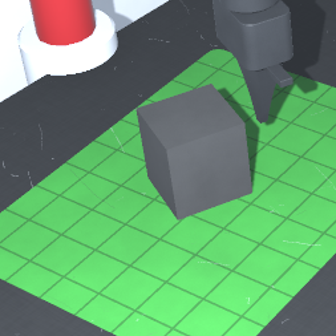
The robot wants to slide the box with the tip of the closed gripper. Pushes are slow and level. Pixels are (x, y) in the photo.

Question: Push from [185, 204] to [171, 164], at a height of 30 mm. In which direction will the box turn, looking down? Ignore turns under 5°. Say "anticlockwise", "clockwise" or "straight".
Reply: clockwise
